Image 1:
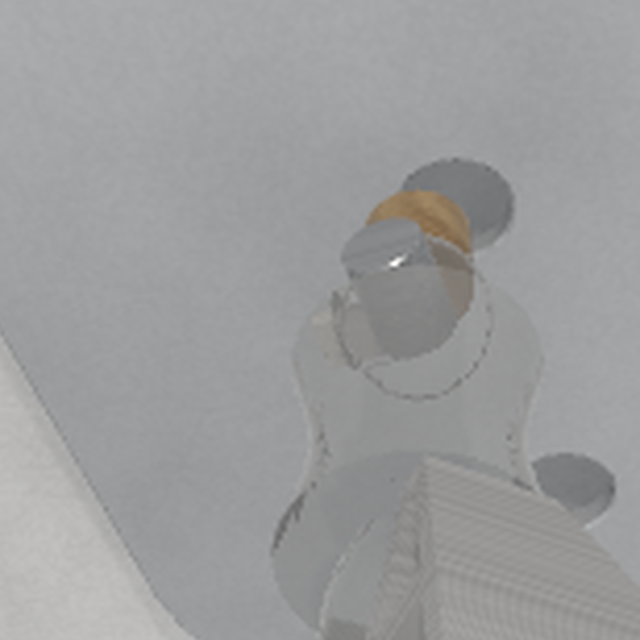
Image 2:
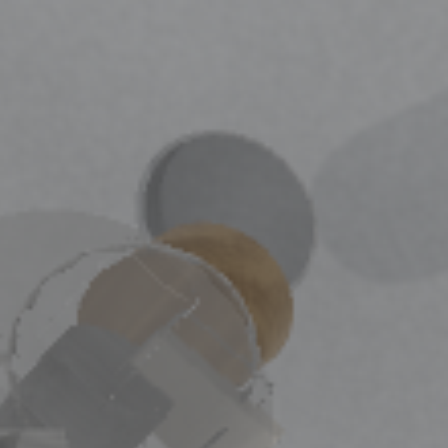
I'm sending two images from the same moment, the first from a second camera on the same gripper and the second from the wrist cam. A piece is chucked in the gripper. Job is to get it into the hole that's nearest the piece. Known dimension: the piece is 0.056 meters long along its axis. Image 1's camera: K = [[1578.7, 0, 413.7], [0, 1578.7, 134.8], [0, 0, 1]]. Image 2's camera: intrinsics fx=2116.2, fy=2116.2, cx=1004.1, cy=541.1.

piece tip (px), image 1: (417, 232)
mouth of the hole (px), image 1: (455, 210)
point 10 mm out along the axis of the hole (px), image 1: (457, 276)
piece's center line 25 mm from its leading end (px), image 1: (418, 424)
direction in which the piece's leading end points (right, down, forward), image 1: [0.00, -0.51, 0.86]
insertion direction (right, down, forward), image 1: [0.00, -0.51, 0.86]
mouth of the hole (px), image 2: (227, 221)
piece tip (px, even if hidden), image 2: (216, 298)
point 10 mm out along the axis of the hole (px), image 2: (161, 264)
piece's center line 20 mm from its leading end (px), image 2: (69, 406)
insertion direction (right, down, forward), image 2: [0.03, -0.38, 0.92]
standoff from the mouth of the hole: 5 mm
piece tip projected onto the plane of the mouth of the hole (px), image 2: (245, 276)
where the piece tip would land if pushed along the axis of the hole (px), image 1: (417, 202)

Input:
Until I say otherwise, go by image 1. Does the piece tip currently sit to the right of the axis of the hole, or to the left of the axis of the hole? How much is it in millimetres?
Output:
left, 3 mm

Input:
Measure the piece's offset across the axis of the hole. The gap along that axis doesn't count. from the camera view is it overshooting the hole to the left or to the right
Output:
to the left

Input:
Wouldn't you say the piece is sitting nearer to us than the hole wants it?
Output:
Yes

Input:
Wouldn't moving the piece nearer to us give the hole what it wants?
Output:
No
